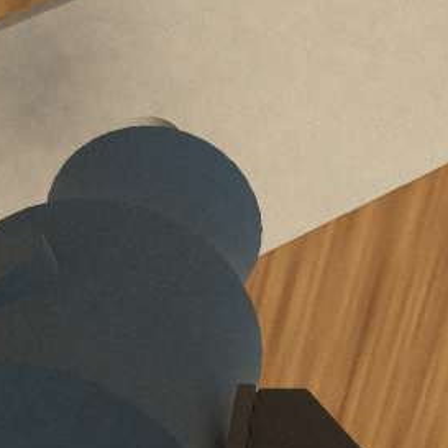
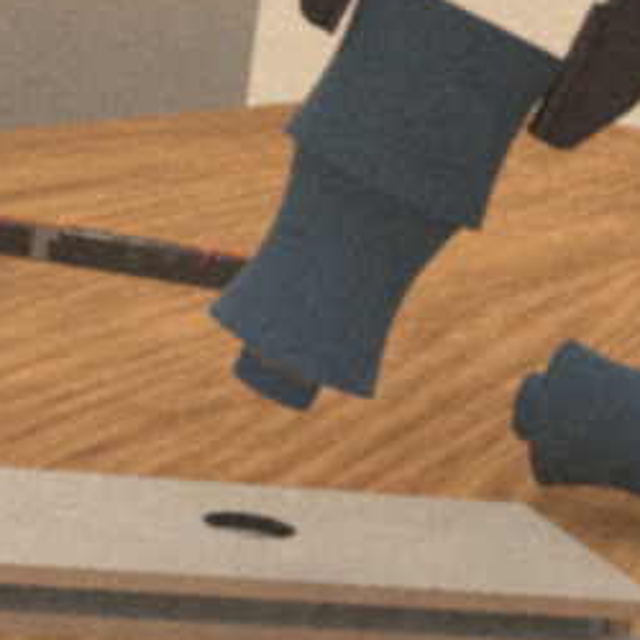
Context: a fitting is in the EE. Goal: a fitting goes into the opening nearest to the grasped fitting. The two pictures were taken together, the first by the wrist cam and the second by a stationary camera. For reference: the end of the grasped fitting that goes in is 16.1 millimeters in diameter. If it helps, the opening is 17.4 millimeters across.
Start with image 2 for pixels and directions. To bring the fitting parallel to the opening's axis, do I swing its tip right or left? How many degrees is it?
right, 19°
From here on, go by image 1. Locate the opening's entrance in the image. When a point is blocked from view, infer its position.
[144, 159]
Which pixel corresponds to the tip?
[163, 207]
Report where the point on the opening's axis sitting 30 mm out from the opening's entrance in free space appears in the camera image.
[171, 219]
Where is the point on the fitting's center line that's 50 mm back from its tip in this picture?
[84, 380]
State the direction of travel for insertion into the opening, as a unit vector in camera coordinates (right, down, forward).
[-0.33, -0.26, 0.91]
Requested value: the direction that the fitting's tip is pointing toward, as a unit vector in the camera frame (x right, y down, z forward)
[0.00, -0.29, 0.96]
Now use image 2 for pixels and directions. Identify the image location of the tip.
[270, 391]
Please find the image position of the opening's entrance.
[249, 525]
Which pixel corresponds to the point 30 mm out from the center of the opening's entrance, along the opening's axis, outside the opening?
[271, 364]
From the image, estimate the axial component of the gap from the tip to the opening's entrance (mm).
25 mm
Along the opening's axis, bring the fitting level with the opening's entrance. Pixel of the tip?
[251, 525]
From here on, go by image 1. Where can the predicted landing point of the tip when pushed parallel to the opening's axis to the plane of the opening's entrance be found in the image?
[141, 159]
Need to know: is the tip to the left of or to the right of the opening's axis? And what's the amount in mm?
0 mm
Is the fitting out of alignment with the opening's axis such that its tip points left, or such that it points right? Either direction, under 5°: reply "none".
right
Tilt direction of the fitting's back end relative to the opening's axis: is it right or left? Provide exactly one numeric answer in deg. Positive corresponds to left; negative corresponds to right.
+19
